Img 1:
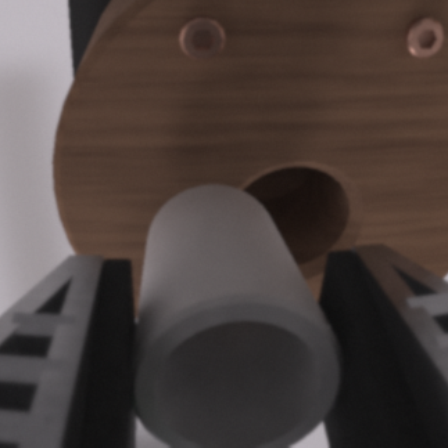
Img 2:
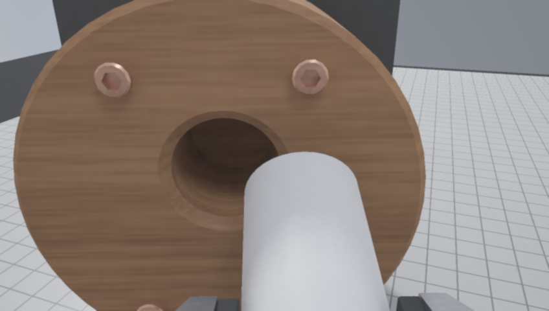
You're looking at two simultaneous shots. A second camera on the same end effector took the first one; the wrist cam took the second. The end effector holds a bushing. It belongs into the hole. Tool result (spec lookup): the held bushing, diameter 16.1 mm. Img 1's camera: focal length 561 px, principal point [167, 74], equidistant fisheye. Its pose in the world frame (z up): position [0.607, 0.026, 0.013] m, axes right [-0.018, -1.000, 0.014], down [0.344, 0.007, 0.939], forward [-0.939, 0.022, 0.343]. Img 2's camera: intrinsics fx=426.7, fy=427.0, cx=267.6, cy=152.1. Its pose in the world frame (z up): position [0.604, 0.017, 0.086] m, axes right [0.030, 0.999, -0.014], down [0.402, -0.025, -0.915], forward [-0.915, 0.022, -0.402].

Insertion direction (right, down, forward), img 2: [-0.01, -0.40, 0.92]
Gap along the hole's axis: 4.8 mm

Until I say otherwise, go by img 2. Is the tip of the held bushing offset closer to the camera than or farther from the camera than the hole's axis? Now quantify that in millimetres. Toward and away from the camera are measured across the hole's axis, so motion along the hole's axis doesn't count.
0.7 mm farther
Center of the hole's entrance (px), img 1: [292, 227]
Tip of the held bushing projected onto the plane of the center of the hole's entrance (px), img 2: [298, 179]
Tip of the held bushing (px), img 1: [212, 246]
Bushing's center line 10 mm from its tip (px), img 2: [307, 252]
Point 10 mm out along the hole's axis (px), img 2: [218, 209]

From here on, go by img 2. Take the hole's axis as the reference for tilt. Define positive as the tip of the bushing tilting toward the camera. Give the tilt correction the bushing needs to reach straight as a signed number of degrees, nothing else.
-16.7

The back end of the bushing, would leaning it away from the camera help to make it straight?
No
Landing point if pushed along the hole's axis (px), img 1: [209, 224]
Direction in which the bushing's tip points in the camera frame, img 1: [0.01, -0.06, 1.00]
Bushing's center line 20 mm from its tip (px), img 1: [226, 322]
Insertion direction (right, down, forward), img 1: [-0.01, -0.34, 0.94]
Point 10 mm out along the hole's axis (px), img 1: [308, 274]
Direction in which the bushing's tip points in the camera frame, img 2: [-0.02, -0.65, 0.76]
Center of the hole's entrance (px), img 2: [225, 174]
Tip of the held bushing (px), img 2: [301, 194]

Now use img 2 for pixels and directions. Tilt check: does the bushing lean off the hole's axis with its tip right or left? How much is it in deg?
1.2 deg left
